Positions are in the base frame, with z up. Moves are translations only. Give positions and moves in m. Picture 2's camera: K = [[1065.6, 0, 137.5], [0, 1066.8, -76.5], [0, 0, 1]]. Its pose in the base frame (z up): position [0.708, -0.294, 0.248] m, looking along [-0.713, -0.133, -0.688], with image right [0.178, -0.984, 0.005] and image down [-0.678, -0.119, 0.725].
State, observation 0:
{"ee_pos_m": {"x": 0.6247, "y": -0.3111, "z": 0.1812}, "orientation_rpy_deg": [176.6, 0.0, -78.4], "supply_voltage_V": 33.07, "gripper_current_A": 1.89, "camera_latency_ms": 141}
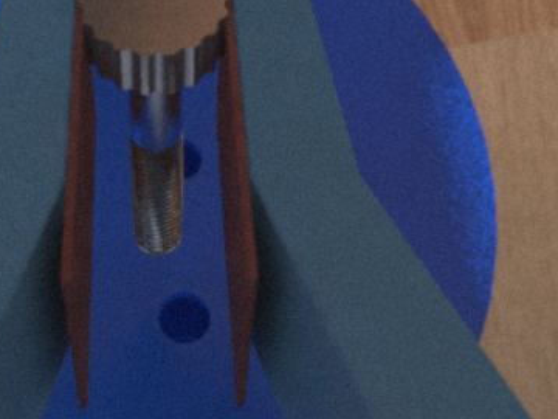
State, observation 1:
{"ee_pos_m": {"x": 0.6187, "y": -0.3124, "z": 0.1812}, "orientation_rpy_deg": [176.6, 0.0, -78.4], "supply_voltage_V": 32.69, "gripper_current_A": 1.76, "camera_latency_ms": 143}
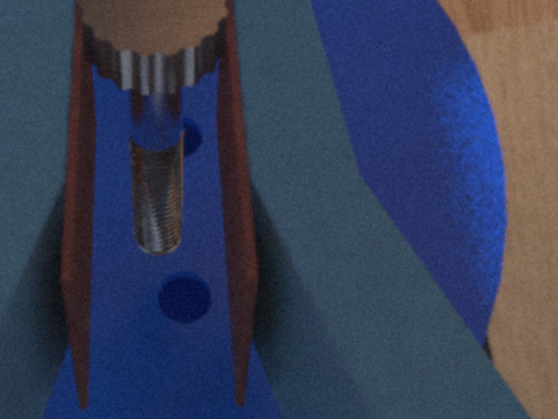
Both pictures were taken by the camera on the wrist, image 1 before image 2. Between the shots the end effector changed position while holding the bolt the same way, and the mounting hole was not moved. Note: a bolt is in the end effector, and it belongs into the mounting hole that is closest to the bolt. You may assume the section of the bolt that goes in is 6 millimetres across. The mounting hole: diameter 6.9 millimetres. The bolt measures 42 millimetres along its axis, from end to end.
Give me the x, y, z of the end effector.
{"x": 0.6187, "y": -0.3124, "z": 0.1812}

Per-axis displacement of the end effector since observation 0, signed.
{"x": -0.0060, "y": -0.0013, "z": 0.0000}
